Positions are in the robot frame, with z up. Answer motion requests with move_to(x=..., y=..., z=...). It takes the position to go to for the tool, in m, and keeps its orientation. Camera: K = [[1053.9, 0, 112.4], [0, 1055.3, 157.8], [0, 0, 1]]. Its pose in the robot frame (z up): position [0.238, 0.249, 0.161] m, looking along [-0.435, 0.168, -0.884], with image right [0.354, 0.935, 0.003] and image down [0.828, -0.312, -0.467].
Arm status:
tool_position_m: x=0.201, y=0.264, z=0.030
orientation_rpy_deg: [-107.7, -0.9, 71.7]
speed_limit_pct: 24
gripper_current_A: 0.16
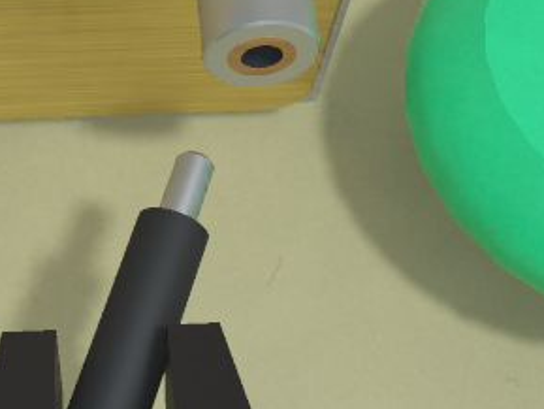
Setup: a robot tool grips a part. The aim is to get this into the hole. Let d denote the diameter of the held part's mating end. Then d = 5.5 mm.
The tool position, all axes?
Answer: x=0.201, y=0.264, z=0.030
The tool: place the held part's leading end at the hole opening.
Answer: move_to(x=0.193, y=0.277, z=0.037)
